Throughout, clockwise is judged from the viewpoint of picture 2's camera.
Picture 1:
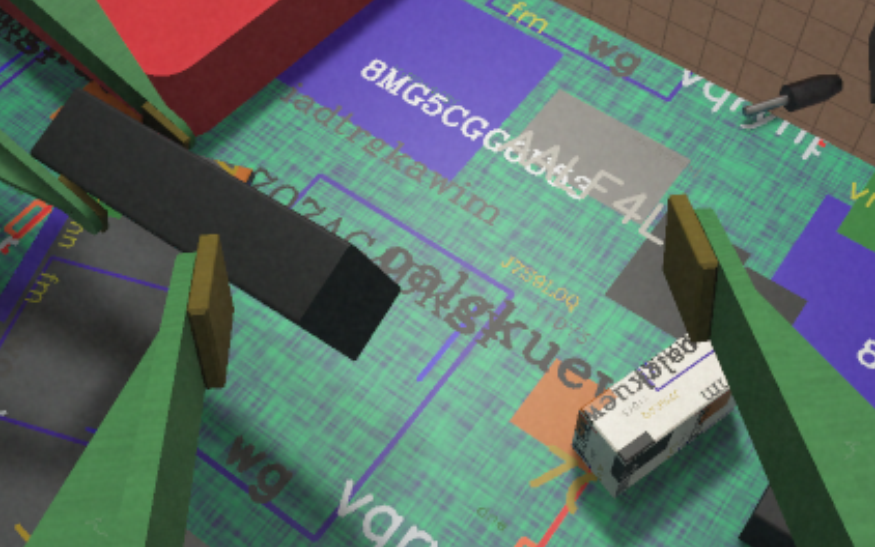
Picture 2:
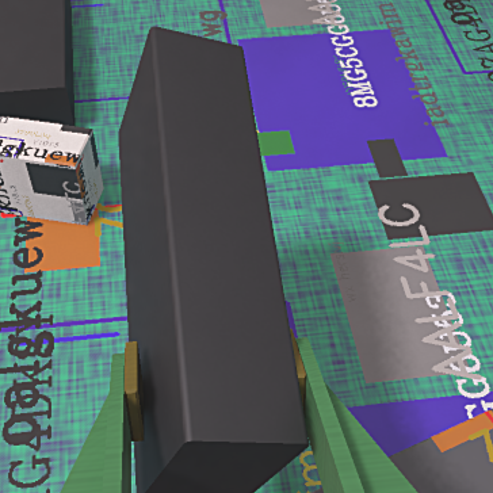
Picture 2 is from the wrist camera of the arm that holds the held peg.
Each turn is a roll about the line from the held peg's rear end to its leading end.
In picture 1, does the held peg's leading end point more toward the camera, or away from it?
Toward

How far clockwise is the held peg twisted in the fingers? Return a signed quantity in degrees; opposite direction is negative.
18.8

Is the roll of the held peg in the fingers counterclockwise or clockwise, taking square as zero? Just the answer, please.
Clockwise
